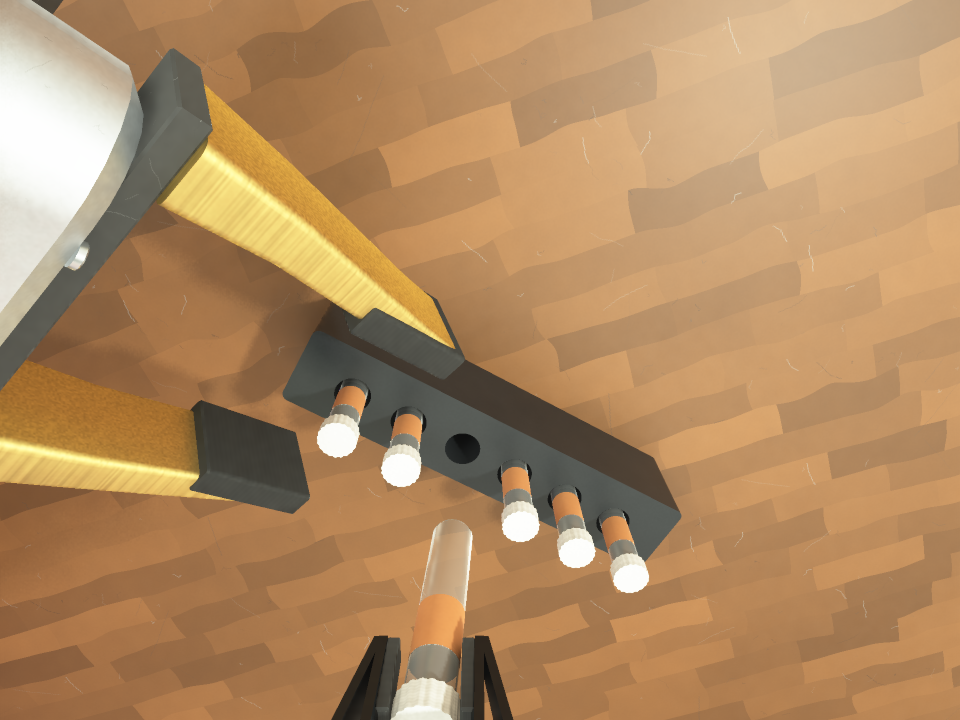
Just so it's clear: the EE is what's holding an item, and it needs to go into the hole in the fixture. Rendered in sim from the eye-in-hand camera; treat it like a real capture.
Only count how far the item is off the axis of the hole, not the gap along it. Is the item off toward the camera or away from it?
toward
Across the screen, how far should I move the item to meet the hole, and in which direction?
2 mm to the right
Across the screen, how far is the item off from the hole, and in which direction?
2 mm to the left
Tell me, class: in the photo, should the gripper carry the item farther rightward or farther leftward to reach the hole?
It should carry it farther rightward.
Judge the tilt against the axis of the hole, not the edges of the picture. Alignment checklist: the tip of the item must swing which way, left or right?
left
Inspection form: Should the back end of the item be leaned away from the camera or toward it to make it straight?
The back end should be leaned 2° away from the camera.
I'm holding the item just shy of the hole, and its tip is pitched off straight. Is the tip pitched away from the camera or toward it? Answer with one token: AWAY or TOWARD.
AWAY
